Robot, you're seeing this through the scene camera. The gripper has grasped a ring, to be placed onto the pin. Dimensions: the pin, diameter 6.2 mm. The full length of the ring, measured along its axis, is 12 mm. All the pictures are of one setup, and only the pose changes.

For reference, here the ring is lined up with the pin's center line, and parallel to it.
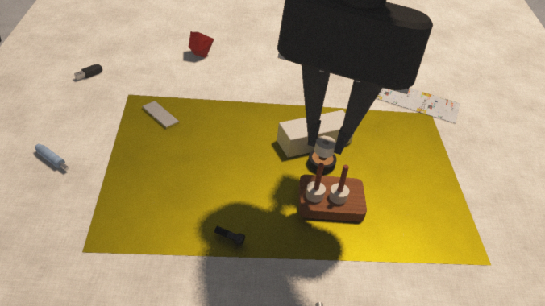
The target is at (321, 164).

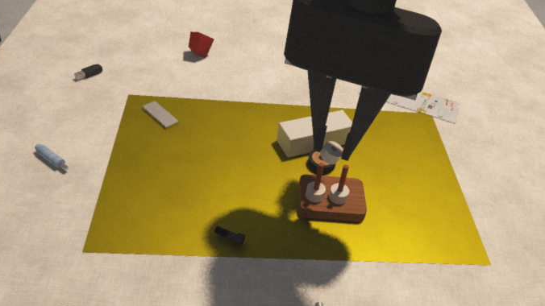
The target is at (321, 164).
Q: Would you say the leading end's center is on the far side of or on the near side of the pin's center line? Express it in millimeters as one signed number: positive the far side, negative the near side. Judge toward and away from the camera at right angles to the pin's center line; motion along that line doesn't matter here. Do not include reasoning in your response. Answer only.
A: -6
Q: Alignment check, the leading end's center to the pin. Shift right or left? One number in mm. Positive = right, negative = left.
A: -6
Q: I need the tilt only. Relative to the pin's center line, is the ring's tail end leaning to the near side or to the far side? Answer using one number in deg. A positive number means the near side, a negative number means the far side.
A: 2
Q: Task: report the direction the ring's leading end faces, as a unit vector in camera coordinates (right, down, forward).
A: [-0.39, 0.64, 0.66]

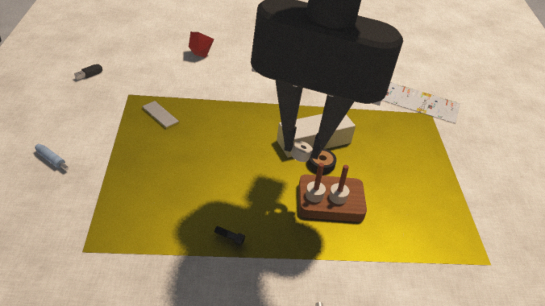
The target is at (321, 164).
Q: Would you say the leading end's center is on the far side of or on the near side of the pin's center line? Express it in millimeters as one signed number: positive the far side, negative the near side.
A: 3
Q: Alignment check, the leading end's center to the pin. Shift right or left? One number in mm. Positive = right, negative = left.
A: 24
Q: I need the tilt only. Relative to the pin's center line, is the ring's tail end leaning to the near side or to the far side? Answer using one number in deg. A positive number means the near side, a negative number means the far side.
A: -10
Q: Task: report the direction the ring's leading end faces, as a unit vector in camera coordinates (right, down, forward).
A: [-0.35, 0.79, 0.51]

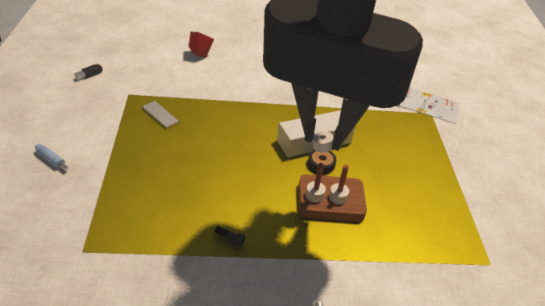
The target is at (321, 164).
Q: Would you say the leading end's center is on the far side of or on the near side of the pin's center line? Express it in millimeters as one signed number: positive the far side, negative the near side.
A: 3
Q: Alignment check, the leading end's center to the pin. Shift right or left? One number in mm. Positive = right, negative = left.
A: 2
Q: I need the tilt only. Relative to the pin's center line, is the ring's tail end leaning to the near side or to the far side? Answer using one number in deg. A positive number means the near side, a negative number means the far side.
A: 0
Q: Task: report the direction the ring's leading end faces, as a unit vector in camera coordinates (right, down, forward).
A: [0.07, 0.78, 0.62]

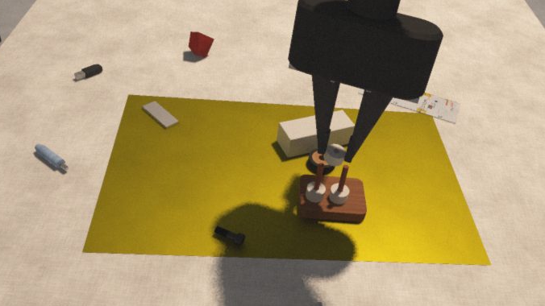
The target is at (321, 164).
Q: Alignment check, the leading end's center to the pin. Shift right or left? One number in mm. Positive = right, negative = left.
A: -11
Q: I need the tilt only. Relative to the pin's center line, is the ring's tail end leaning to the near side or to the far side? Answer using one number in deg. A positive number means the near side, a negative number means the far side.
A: 3
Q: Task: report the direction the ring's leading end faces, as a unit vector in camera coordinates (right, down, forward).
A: [-0.20, 0.70, 0.69]

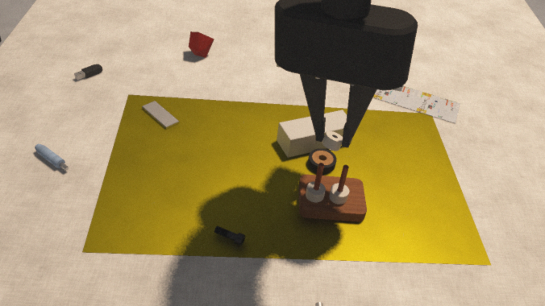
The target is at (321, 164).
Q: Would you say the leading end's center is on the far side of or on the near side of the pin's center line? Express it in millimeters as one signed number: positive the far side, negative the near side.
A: 29
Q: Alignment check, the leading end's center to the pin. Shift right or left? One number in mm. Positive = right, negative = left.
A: -5
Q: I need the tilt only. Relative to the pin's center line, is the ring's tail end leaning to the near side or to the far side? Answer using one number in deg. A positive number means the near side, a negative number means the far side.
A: -15
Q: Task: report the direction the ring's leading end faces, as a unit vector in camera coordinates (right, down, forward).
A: [-0.35, 0.82, 0.44]

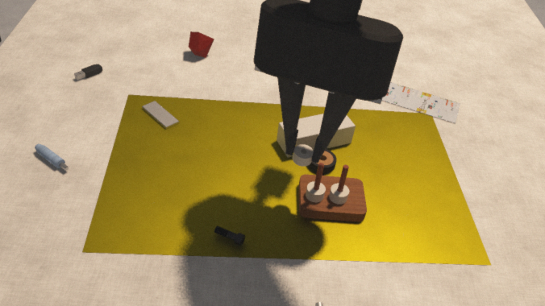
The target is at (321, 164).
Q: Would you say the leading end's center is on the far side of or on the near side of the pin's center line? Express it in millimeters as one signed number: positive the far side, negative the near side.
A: 1
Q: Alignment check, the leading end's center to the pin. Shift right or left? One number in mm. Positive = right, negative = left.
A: 21
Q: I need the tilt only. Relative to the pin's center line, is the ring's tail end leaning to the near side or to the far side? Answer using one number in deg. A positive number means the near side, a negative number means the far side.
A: 3
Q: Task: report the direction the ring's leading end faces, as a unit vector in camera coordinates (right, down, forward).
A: [-0.15, 0.71, 0.69]

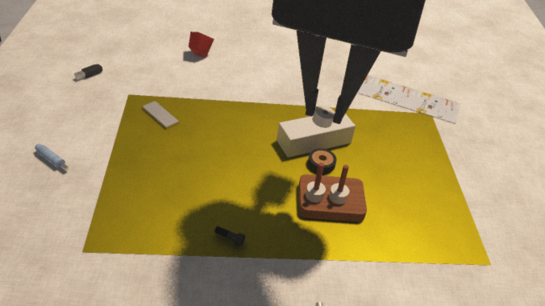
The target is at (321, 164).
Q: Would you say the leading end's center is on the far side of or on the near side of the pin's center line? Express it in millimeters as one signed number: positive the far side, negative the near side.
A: 9
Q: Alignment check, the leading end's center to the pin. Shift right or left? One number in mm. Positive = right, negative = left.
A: 9
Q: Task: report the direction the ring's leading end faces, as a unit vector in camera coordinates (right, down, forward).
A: [-0.24, 0.73, 0.63]
